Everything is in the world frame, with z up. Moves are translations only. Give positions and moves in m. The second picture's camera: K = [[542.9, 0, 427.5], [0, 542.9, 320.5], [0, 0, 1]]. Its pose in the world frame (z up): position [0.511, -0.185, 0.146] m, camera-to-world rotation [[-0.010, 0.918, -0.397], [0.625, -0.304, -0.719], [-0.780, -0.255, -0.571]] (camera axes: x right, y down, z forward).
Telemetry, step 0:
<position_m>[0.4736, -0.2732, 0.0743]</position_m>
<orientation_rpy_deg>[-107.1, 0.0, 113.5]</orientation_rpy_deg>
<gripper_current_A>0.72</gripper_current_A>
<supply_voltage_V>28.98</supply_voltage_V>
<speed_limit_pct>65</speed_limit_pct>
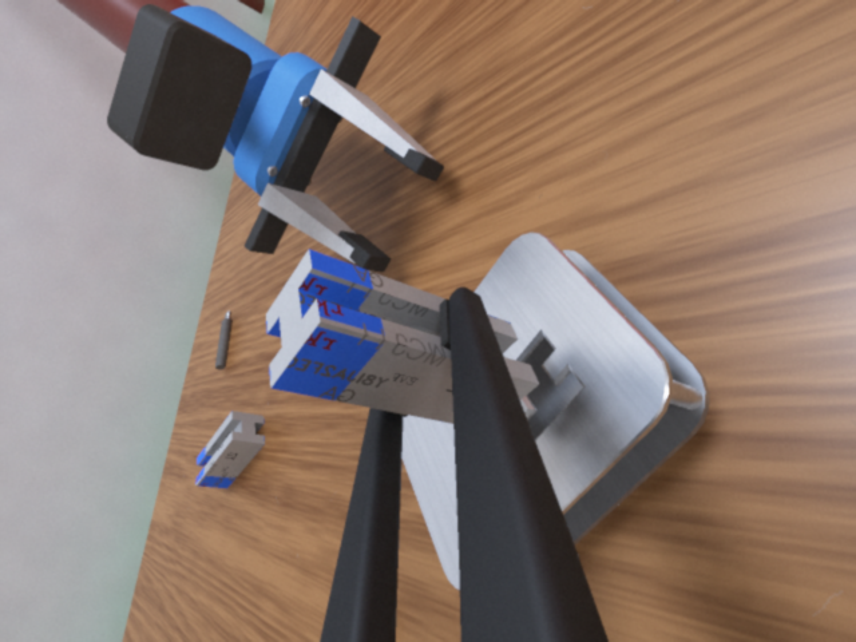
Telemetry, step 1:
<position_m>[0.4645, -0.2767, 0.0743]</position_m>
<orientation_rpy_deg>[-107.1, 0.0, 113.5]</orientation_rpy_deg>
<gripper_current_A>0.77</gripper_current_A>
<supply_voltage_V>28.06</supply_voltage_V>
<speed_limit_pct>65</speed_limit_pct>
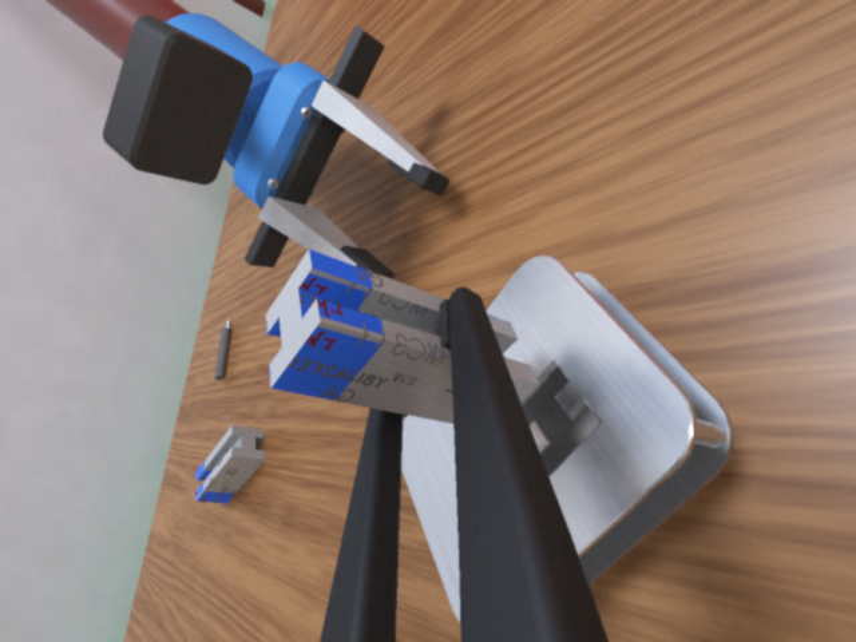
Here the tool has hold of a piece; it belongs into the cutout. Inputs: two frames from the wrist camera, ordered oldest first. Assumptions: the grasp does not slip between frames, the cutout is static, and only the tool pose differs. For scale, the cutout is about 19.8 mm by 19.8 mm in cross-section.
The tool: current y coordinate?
-0.2767
